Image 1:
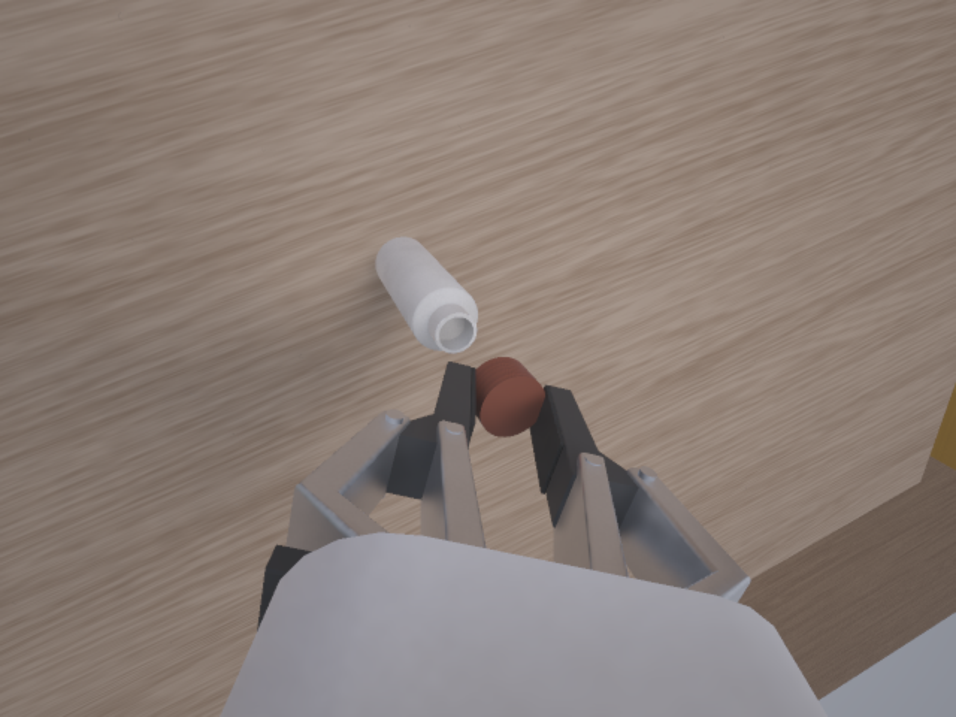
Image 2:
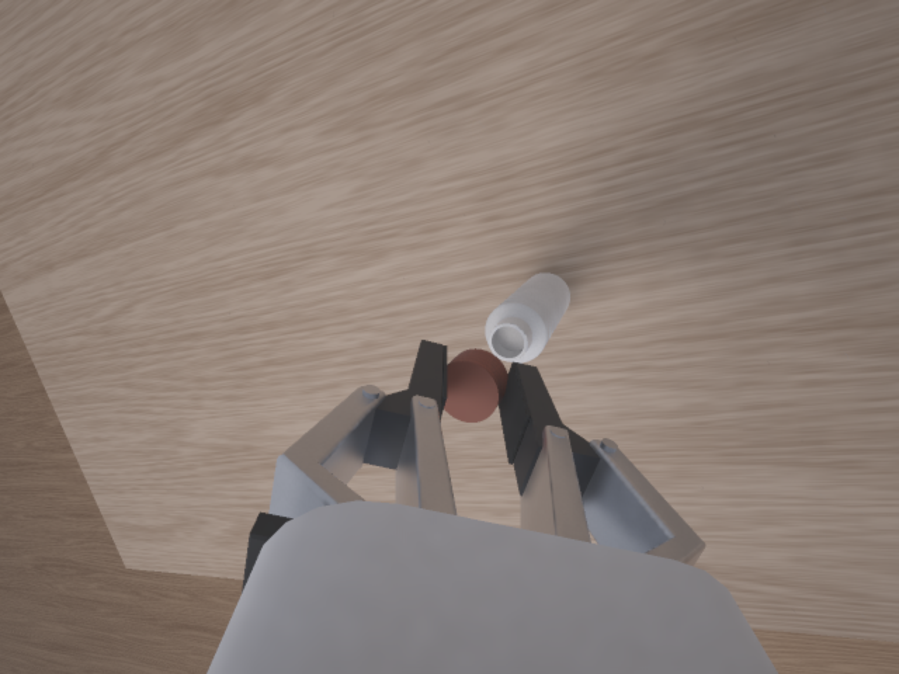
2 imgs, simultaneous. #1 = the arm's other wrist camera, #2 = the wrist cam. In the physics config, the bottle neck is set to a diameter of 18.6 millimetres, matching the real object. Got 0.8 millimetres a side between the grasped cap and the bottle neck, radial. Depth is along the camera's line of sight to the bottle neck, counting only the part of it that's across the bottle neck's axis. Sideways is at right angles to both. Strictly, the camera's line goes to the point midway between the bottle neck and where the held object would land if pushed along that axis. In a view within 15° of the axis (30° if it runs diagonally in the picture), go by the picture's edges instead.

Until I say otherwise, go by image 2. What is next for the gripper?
It's lined up and straight, so push it straight on.
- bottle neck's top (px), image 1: [456, 333]
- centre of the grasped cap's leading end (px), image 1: [496, 386]
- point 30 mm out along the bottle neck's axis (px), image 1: [482, 367]
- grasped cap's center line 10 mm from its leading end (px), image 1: [508, 401]
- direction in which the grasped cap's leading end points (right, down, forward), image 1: [-0.36, -0.46, 0.81]
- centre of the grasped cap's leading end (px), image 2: [478, 377]
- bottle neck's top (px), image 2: [507, 342]
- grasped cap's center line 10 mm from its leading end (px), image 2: [470, 388]
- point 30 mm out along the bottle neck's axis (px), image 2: [488, 365]
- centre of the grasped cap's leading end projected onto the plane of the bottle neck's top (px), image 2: [507, 342]
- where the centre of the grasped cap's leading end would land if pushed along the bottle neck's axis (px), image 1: [456, 333]
